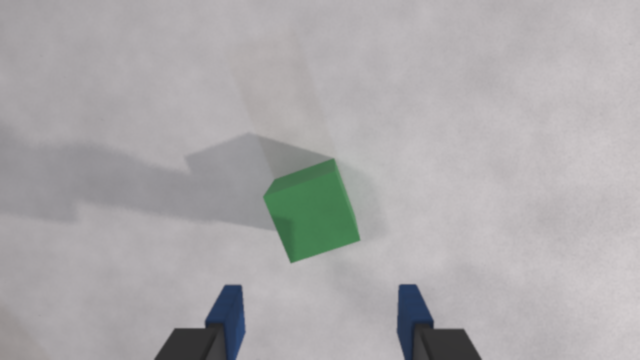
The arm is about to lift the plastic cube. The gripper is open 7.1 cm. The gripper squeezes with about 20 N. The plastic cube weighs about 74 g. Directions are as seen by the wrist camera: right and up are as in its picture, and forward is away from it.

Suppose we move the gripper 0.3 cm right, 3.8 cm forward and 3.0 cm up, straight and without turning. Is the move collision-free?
Yes

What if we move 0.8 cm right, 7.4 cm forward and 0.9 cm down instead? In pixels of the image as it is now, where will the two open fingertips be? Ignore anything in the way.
(279, 281) and (384, 280)

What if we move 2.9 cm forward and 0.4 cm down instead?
(255, 297) and (385, 297)

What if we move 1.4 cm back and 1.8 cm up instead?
(237, 278) and (404, 277)

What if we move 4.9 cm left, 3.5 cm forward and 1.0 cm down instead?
(171, 304) and (295, 304)

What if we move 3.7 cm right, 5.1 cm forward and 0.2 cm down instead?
(323, 280) and (439, 280)

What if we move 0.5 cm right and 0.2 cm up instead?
(255, 304) and (408, 304)
